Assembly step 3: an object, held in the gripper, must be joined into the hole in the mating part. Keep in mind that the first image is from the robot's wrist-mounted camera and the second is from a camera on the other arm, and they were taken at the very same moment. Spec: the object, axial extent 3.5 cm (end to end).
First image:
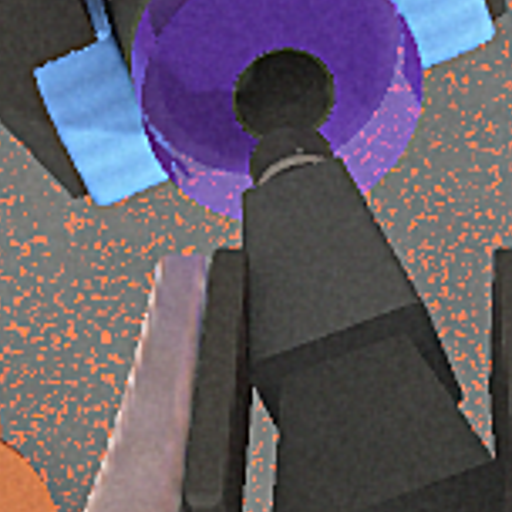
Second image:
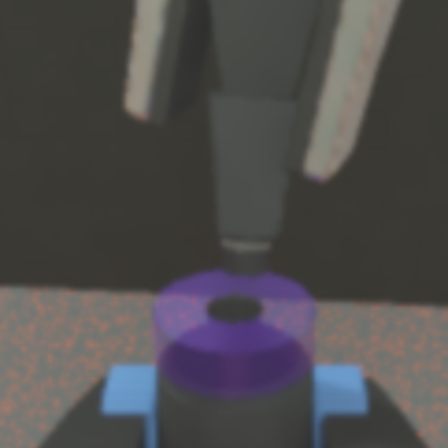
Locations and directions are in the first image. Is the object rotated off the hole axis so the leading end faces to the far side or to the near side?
Near side
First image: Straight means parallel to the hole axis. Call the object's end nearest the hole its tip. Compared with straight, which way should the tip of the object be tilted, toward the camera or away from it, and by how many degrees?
Away from the camera, 15°
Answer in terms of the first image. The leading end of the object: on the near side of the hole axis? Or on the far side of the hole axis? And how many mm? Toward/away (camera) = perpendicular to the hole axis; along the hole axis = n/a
2.4 mm to the far side
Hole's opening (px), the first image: (284, 96)
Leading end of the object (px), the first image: (289, 155)
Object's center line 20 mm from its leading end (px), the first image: (351, 364)
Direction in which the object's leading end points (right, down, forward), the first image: [-0.22, -0.72, 0.66]
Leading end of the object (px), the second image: (244, 272)
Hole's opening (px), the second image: (234, 308)
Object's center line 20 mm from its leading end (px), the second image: (255, 110)
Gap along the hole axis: 3.7 mm
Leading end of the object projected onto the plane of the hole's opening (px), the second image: (244, 298)
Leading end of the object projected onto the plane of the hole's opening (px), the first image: (280, 132)
